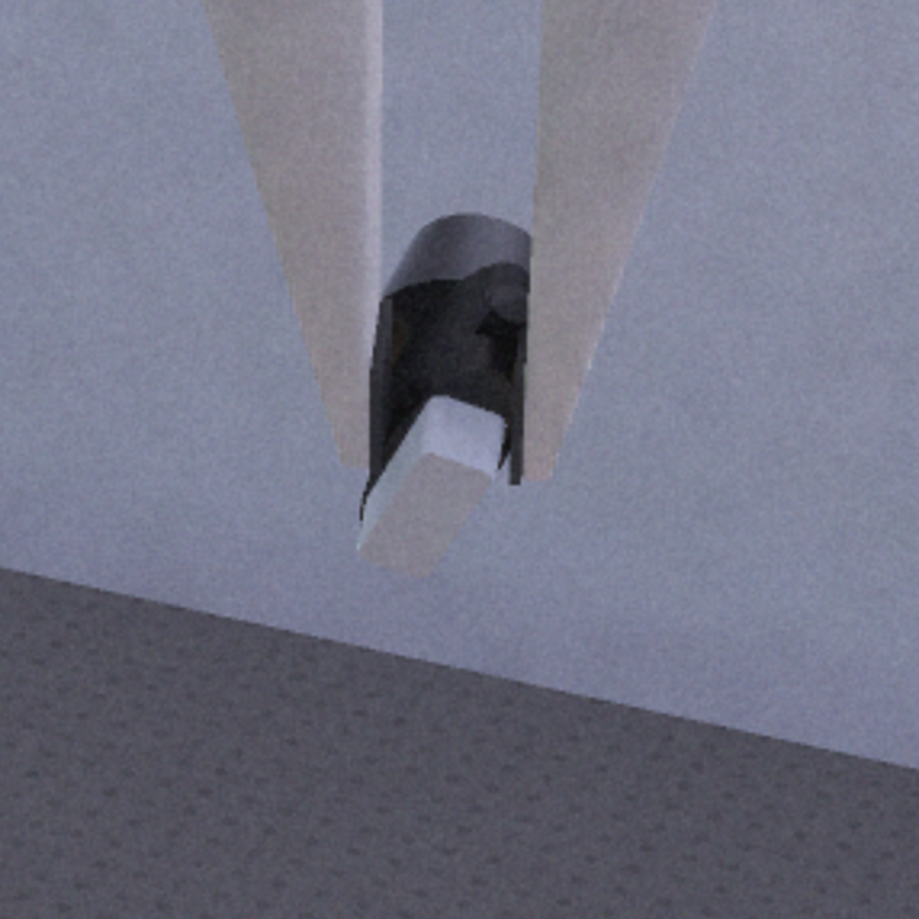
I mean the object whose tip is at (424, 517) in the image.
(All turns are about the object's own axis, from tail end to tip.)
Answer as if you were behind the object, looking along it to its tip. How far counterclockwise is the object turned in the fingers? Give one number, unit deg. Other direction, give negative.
21
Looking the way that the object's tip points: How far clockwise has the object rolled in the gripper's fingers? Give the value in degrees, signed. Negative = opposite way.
-21
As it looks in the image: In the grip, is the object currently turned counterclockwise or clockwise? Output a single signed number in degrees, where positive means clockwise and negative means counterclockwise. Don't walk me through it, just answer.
21
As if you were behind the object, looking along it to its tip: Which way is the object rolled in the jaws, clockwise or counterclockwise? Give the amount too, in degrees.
counterclockwise, 21°
